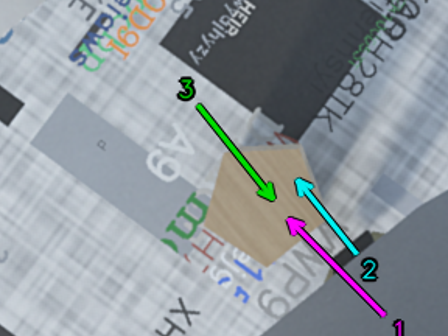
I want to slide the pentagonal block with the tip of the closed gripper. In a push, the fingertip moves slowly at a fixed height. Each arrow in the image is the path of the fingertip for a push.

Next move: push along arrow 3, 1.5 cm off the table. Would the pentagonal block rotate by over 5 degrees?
No
